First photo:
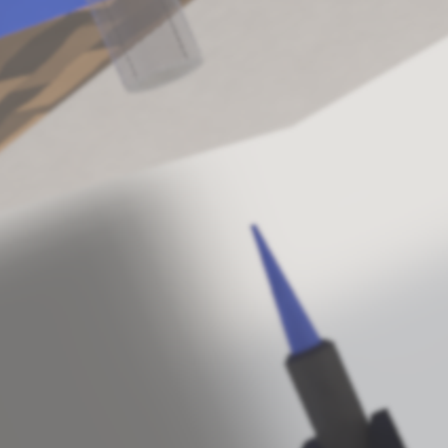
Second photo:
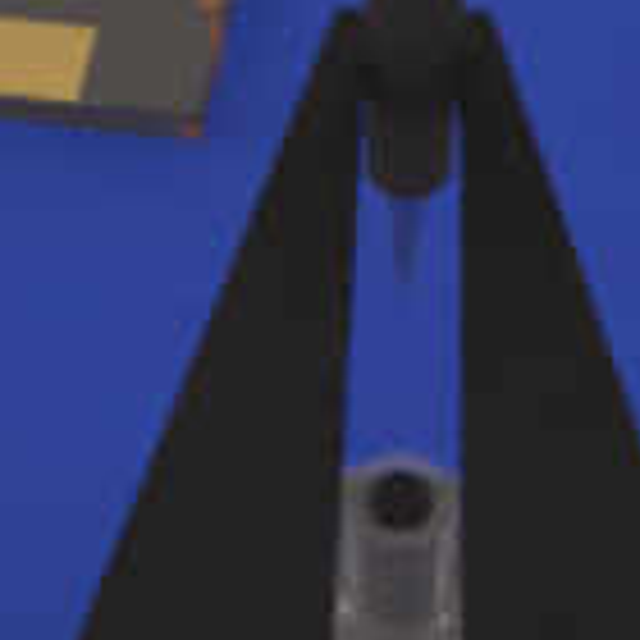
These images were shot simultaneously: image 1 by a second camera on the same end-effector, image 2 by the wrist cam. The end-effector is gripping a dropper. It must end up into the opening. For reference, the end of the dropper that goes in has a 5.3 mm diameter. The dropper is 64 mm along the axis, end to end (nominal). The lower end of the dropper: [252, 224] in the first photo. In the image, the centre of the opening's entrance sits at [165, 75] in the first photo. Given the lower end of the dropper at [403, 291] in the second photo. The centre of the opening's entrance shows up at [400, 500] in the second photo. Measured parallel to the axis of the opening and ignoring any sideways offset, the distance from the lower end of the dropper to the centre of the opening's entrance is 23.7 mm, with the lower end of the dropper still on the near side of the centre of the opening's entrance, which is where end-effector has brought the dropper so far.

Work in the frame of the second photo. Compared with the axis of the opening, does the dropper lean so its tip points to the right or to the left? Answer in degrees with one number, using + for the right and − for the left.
-0.4
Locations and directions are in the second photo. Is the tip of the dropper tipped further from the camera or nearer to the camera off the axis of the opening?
Nearer
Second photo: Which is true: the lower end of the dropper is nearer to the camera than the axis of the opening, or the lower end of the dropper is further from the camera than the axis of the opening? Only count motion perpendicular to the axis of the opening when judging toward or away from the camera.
Further
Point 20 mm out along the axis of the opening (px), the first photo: [220, 204]
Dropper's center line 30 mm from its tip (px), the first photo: [329, 398]
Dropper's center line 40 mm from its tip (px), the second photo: [413, 43]
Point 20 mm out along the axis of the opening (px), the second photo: [402, 416]
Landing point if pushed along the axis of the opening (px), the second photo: [401, 397]
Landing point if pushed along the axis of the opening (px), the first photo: [191, 83]
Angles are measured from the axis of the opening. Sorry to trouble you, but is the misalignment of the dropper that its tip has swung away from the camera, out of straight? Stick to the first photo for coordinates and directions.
No
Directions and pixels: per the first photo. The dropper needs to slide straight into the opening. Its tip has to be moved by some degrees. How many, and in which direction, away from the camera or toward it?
3.2 degrees, away from the camera.
